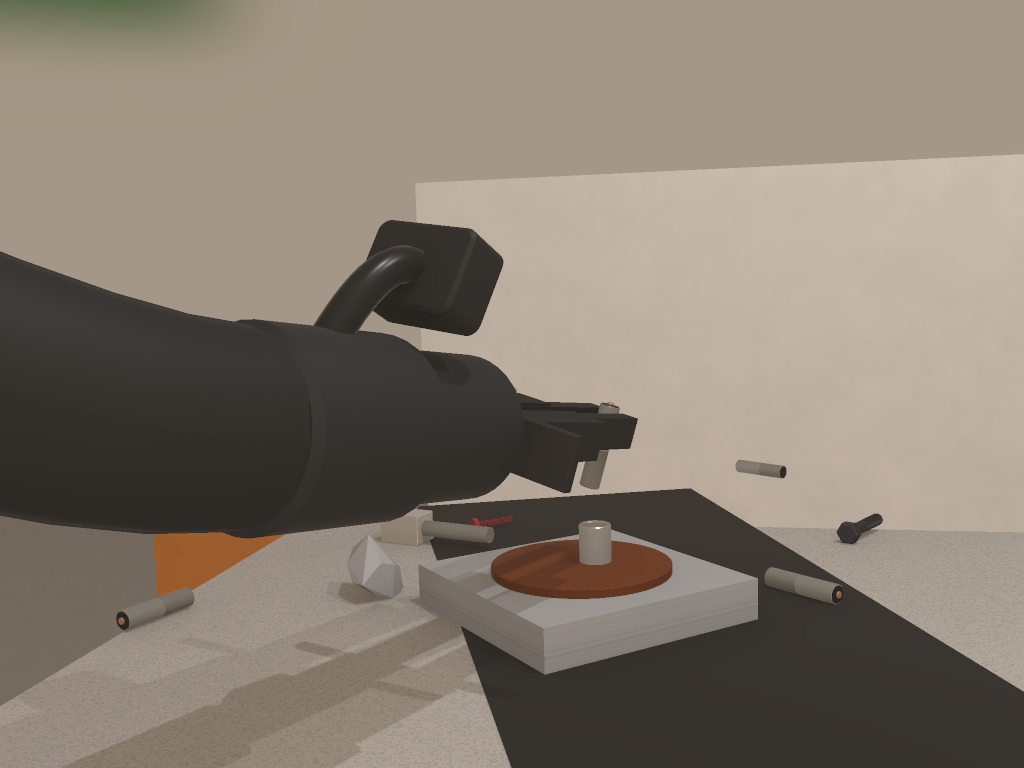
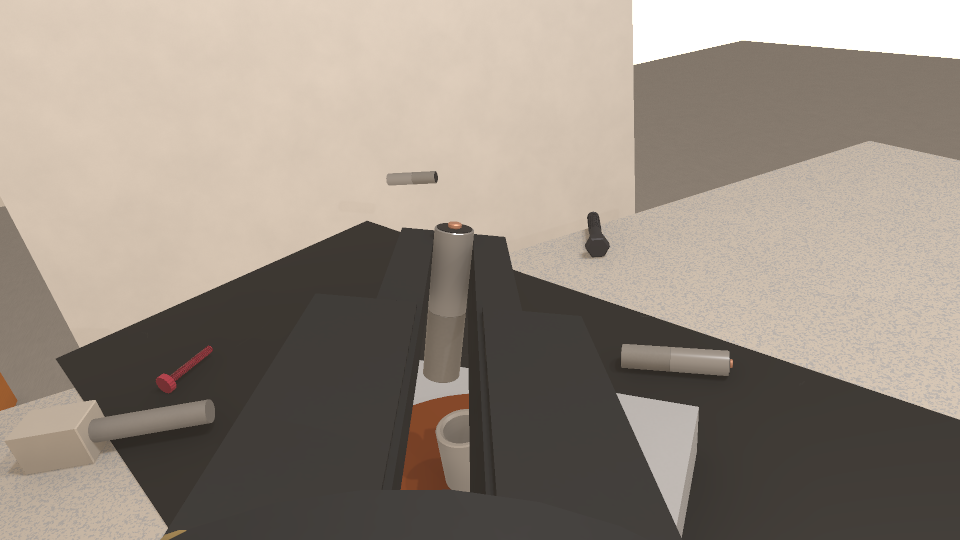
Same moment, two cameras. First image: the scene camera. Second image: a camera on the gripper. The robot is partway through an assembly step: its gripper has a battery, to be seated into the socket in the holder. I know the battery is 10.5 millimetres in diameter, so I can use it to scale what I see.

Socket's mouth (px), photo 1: [594, 523]
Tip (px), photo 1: [589, 486]
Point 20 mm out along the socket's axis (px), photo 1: [593, 485]
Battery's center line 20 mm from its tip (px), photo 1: [598, 449]
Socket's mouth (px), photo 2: [462, 426]
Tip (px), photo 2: [441, 374]
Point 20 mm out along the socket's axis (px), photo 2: [452, 373]
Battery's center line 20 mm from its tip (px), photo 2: [446, 310]
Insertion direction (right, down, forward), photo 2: [0.13, 0.88, 0.46]
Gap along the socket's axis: 19.1 mm
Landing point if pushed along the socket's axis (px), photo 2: [451, 425]
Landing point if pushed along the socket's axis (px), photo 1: [589, 522]
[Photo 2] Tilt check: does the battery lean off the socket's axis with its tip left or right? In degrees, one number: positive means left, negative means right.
14
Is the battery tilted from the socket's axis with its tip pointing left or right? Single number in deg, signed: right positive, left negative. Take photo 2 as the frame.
-14
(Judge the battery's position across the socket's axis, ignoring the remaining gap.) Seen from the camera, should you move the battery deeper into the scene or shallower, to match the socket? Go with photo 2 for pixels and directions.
Shallower
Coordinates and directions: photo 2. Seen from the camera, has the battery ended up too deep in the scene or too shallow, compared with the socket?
Too deep
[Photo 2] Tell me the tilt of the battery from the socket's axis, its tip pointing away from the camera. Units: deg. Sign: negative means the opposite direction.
-6
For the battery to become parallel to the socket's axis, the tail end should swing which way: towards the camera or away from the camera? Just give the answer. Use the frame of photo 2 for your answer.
Towards
